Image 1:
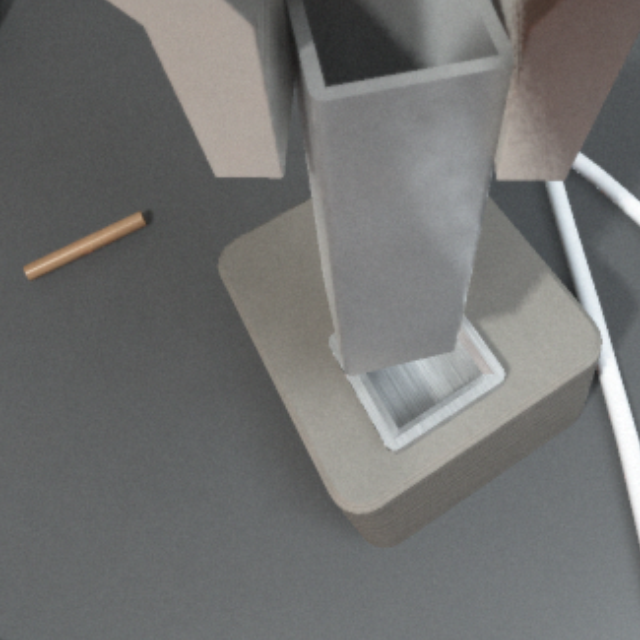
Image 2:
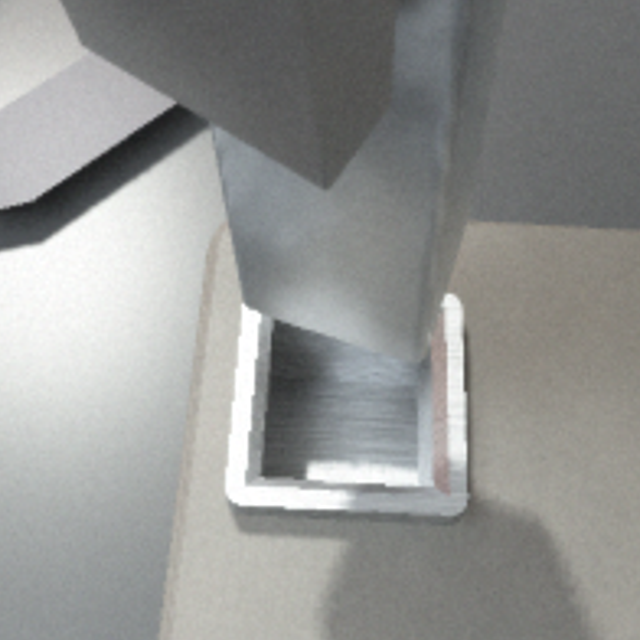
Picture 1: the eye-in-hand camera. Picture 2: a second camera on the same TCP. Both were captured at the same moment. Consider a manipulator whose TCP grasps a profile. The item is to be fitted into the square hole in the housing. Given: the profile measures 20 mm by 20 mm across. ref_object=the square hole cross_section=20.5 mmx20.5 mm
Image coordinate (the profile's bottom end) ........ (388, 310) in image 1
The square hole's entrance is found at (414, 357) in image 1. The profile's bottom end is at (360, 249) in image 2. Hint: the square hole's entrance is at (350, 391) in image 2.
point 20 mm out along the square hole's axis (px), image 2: (361, 315)

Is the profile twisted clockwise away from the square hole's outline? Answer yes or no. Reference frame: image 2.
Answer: Yes

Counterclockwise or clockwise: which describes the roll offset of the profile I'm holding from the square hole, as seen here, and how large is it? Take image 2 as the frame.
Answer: Clockwise, 16°.
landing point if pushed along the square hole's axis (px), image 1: (404, 368)
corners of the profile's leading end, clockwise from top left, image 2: (303, 145), (475, 195), (423, 367), (238, 306)
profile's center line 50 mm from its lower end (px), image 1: (390, 139)
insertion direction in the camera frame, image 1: [0.11, 0.60, 0.79]
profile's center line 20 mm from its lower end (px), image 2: (361, 160)
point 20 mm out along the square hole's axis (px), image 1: (405, 318)
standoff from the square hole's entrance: 29 mm
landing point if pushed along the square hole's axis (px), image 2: (344, 367)

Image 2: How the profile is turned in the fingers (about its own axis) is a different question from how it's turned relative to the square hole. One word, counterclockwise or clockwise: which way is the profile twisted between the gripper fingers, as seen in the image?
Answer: counterclockwise

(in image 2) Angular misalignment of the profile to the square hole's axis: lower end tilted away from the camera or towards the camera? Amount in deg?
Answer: away, 6°

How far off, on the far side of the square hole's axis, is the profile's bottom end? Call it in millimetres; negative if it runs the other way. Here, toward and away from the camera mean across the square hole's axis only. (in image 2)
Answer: 3

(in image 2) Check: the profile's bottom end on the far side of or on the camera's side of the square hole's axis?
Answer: far side
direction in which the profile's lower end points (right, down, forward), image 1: [0.00, 0.60, 0.80]
